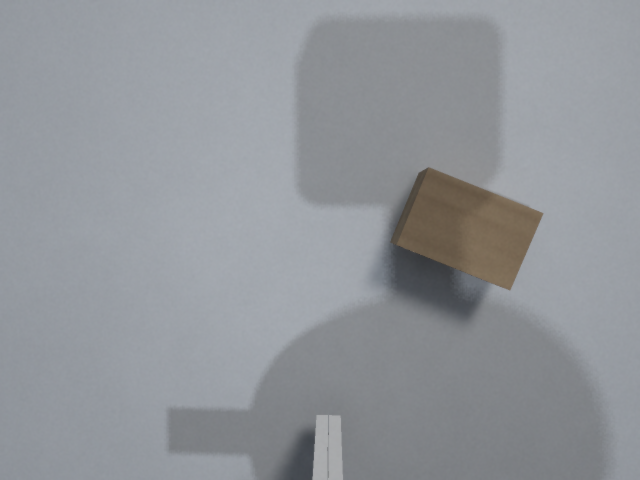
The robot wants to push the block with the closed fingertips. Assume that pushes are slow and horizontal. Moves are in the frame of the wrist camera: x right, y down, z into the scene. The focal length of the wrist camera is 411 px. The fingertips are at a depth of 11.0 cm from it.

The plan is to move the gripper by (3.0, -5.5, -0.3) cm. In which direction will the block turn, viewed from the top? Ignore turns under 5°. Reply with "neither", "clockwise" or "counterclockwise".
clockwise
